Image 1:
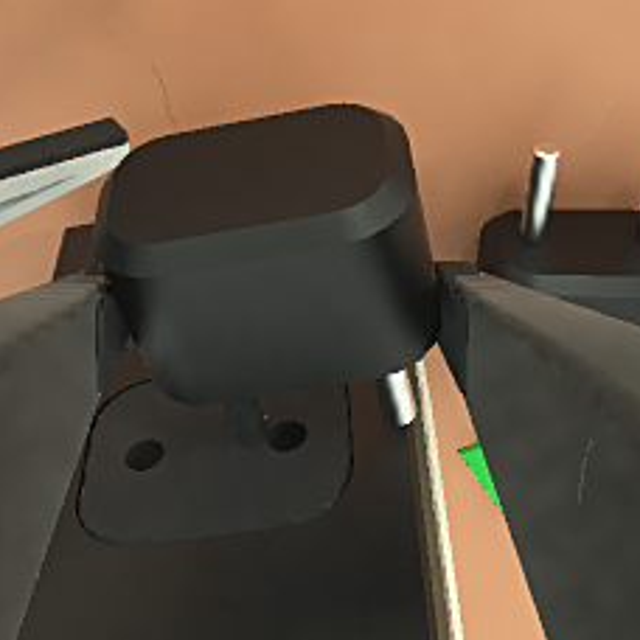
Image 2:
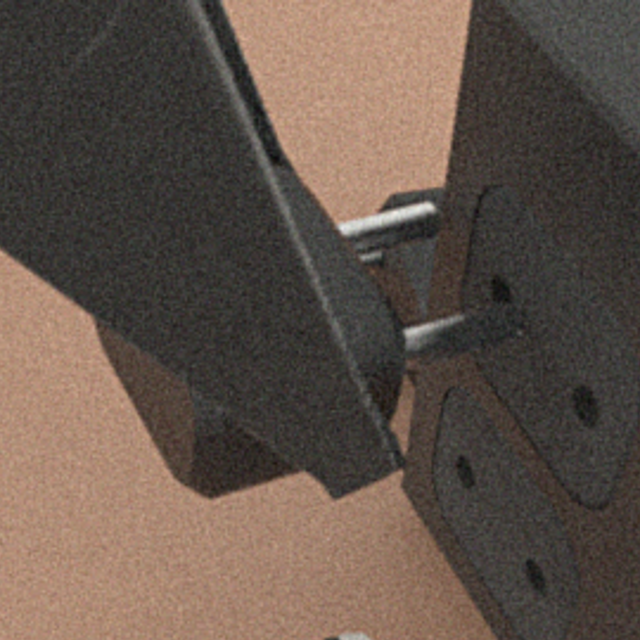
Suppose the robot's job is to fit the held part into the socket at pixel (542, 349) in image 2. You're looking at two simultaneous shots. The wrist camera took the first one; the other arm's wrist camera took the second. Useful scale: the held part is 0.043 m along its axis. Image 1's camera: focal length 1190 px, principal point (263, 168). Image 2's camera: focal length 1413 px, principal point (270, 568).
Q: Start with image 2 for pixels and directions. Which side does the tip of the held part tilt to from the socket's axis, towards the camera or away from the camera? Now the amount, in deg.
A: away, 5°
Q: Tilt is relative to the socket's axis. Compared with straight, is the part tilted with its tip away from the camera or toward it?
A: It's tilted with its tip away from the camera.
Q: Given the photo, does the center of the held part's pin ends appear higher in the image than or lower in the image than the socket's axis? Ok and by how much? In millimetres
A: higher, 11 mm
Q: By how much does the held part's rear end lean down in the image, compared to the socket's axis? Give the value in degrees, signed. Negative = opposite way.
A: -2
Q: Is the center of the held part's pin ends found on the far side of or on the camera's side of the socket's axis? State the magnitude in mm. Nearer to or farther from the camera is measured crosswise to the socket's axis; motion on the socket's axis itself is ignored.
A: far side, 9 mm
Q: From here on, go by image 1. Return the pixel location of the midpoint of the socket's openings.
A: (215, 445)
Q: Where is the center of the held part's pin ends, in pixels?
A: (326, 425)
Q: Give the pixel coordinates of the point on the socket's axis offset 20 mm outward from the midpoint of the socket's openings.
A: (177, 332)
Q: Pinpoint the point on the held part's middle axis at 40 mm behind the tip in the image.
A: (252, 192)
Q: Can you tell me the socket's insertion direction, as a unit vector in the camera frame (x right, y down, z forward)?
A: [0.21, 0.81, 0.55]
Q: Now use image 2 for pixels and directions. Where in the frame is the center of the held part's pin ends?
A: (472, 268)
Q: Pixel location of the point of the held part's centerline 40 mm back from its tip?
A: (164, 349)
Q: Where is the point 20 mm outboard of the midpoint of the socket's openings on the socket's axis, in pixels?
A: (386, 401)
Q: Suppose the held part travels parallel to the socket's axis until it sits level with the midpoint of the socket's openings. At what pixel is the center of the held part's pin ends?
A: (479, 266)
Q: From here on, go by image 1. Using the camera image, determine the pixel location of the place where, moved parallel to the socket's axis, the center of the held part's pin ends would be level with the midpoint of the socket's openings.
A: (327, 430)
